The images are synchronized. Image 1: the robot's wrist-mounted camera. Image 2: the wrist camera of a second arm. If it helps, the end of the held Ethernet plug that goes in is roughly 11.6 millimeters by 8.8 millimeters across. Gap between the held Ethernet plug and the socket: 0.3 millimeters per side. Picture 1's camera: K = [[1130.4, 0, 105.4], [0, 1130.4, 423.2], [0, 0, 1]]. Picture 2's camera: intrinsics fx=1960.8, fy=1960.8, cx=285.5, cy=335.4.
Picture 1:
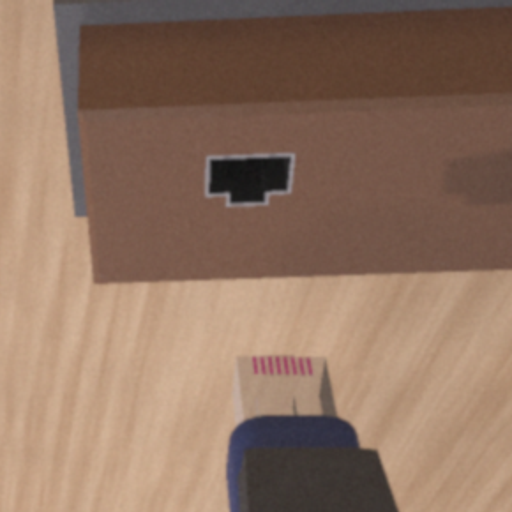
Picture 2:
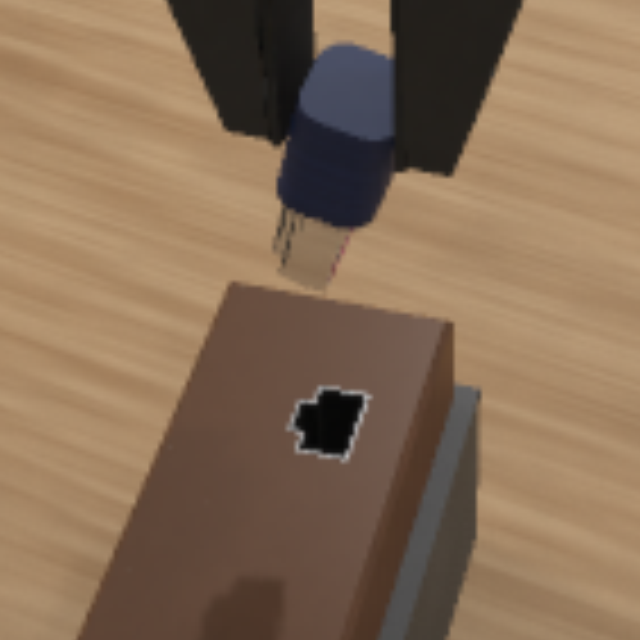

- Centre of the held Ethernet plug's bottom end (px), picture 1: (277, 374)
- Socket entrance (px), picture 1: (249, 175)
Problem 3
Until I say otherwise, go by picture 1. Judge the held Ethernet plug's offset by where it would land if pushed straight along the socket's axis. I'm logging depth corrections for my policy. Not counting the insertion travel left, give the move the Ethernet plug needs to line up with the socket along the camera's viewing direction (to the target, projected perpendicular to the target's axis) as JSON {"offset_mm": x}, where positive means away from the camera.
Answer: {"offset_mm": -1}
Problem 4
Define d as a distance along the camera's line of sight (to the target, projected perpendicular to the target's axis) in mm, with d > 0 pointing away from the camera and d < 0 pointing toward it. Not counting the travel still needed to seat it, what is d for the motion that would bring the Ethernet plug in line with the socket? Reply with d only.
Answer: -1
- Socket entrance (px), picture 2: (333, 422)
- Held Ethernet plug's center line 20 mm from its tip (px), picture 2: (341, 156)
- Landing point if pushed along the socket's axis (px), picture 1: (256, 178)
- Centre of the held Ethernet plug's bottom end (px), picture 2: (315, 256)
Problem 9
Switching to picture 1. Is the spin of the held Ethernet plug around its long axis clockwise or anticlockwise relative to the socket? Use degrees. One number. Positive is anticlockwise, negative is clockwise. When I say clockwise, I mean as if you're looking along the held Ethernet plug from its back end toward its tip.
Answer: -3
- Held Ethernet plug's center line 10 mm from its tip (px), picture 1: (285, 425)
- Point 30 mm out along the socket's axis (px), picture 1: (265, 329)
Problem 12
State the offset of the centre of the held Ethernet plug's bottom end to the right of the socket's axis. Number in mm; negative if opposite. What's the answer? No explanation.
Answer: 1
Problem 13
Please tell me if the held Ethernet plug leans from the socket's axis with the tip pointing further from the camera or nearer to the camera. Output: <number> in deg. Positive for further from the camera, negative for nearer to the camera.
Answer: 13
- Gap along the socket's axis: 37 mm
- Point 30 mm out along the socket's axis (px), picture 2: (324, 287)
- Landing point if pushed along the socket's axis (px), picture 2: (326, 427)
